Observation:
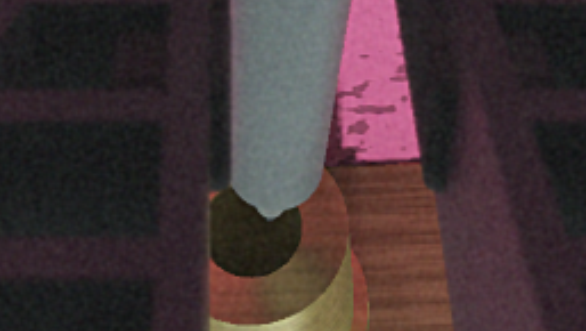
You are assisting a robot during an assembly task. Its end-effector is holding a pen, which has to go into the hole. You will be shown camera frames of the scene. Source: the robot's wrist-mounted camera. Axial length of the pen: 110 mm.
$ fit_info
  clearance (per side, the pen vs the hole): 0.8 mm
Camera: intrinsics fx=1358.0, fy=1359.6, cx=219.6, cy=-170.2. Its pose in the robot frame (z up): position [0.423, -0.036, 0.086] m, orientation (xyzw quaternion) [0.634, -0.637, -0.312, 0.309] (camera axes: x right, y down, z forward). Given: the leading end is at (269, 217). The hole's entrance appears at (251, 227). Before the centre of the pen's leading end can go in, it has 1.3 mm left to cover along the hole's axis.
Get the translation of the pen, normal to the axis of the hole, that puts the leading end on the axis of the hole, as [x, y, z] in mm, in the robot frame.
[-0.2, 2.3, 0.6]
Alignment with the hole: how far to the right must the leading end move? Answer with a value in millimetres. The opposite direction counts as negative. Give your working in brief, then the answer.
Leading end at (269, 217), hole at (251, 227)
Gap along the axis ≈ 1.3 mm
Pushed straight in, it lands at (270, 221)
Its miss has a component of 19.6 px to the right
Scale that way ≈ 8.17 px/mm
Offset = 19.6 / 8.17 = 2.4 mm
Final answer: -2.4
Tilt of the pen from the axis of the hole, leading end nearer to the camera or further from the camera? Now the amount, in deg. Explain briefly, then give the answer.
Leading end at (269, 217)
50 mm back along its center line: (285, 32)
If it were straight, that would be at (230, 8)
The difference has a component of 33.5 px nearer to the camera
At about 9.48 px/mm, that's 33.5 / 9.48 = 3.5 mm
Its tail end leans asin(3.5 / 50) = 4° that way, so its leading end points further from the camera
Final answer: further, 4°
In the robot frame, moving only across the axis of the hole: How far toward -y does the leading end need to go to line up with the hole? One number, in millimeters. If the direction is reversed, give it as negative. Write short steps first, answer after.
Move to the right ≈ -2.4 mm, along [0.09, -0.98, -0.18]
Move further from the camera ≈ -0.2 mm, along [-0.02, 0.18, -0.98]
y: -2.4 × -0.98 + -0.2 × 0.18 = 2.3 mm
Final answer: -2.3
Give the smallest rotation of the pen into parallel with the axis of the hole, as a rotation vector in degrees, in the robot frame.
[0, 3, 6]
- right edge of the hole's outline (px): (301, 216)
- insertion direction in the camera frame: [0.10, 0.61, 0.78]
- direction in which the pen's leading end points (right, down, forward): [0.00, 0.57, 0.82]
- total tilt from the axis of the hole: 7°
